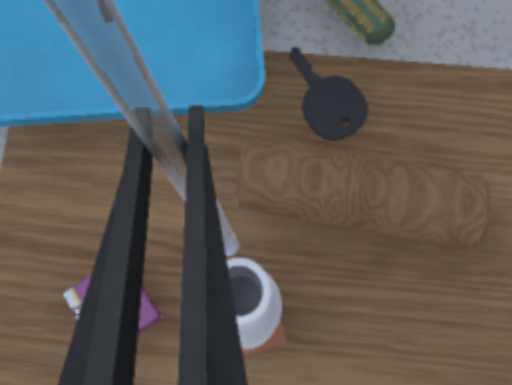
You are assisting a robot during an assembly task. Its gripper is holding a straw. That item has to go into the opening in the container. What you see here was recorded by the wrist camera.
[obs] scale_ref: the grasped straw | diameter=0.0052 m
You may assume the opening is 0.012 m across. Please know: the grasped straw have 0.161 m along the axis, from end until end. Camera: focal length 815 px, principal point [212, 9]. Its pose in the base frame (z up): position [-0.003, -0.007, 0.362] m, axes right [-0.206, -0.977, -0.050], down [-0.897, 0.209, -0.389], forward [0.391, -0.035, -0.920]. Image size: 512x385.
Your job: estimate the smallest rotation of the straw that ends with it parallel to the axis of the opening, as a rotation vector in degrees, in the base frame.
[3, -2, 0]

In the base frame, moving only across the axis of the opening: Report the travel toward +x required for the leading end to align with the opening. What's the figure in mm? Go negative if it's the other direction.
-11.1

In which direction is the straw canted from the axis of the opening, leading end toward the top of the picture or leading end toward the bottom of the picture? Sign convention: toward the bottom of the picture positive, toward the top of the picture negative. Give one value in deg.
1

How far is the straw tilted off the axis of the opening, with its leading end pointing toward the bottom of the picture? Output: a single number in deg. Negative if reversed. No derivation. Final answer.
1

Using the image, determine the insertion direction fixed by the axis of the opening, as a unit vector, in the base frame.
[0.00, 0.00, -1.00]

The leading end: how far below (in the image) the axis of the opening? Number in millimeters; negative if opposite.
-10.9

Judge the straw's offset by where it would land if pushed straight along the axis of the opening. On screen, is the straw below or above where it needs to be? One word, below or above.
above

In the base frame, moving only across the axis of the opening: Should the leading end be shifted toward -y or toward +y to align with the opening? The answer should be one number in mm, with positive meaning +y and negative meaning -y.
-0.1
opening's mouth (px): [238, 290]
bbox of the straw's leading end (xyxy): [218, 234, 238, 255]
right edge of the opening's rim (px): [263, 290]
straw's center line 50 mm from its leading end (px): [206, 208]
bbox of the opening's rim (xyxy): [214, 265, 262, 316]
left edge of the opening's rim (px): [214, 290]

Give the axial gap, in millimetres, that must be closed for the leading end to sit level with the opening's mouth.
Can't tell exactly when looking along the axis: probably 0 to 5 mm. A look from the side would settle it.
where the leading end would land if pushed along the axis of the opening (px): [228, 245]
